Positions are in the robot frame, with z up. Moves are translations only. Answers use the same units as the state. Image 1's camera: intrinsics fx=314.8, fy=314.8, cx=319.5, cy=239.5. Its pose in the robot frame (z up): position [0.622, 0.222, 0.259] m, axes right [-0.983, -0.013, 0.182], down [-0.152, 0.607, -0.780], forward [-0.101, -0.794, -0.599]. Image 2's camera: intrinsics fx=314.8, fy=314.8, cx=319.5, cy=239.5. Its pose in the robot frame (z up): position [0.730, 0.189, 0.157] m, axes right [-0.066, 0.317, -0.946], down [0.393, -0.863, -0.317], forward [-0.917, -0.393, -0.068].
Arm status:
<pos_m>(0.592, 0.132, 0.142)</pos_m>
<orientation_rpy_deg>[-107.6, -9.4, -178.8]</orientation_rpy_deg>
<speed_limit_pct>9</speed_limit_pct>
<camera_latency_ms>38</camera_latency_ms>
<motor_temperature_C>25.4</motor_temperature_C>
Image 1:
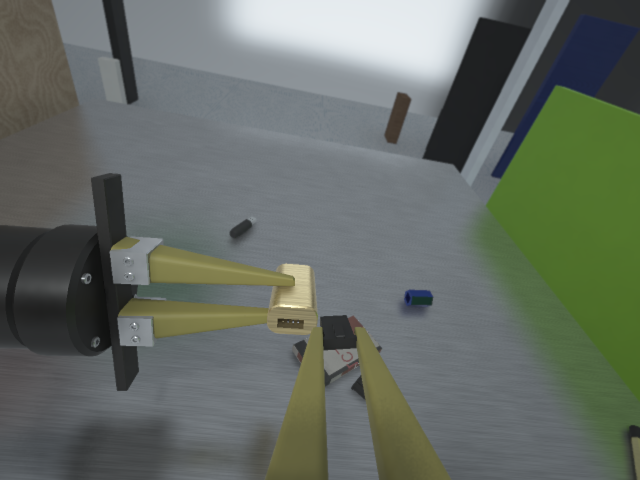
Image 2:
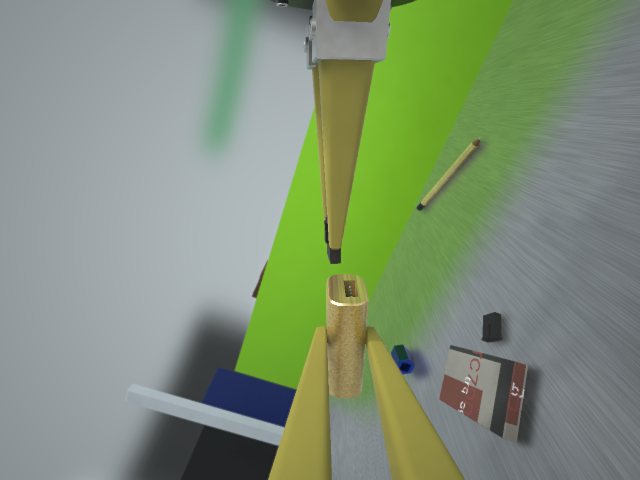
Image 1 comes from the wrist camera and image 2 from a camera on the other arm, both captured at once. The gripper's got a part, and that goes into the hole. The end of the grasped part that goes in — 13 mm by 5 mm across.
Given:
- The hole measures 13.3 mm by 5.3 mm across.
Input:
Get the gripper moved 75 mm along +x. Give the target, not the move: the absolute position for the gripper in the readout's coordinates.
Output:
(0.667, 0.132, 0.142)
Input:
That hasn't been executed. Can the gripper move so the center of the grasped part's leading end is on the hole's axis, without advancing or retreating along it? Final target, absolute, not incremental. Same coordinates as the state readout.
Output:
(0.612, 0.135, 0.135)
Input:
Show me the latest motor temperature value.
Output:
25.4 C
